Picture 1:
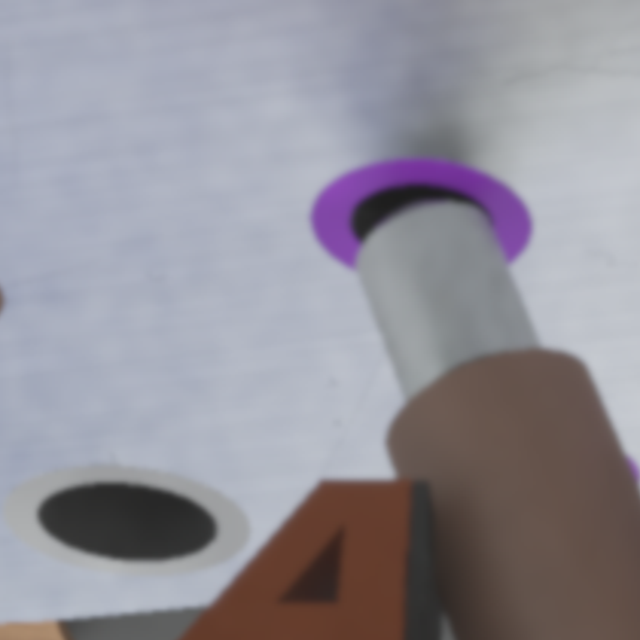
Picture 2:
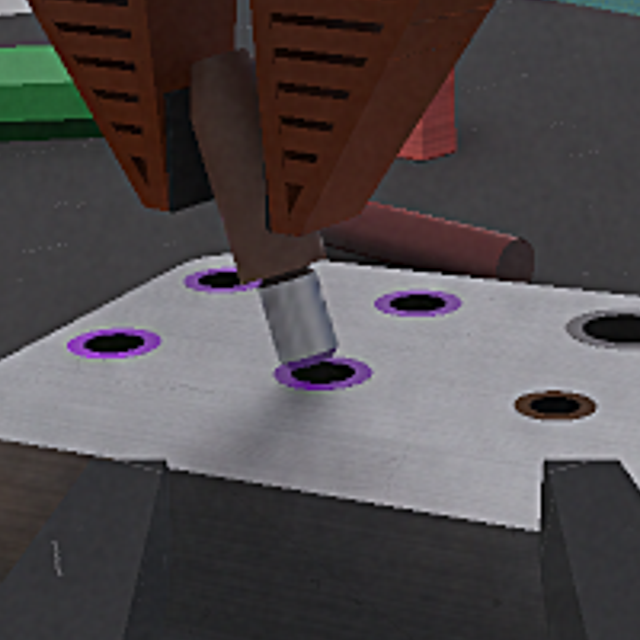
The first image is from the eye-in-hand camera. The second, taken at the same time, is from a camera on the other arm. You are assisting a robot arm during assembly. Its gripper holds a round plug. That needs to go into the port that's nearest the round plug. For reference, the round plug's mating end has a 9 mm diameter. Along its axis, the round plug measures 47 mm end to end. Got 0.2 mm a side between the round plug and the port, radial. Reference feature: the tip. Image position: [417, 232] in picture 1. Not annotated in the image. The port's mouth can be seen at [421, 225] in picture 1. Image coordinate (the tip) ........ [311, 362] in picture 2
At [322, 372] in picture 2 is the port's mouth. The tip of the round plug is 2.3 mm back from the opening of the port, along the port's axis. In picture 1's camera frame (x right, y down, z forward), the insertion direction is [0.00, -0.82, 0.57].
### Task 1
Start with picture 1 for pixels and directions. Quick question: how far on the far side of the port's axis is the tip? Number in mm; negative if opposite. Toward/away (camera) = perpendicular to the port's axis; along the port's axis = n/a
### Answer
-2.4
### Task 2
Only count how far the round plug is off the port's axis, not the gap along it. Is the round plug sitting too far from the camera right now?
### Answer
No
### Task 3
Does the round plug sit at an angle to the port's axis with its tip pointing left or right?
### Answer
left
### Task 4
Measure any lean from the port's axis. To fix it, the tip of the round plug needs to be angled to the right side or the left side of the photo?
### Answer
It needs to be angled to the right side.
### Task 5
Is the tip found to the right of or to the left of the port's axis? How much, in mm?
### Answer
left, 0.2 mm
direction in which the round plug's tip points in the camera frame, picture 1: [-0.35, -0.78, 0.52]
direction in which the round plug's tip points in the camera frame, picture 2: [0.29, 0.96, -0.01]
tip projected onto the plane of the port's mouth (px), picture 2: [312, 377]
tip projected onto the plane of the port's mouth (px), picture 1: [419, 203]
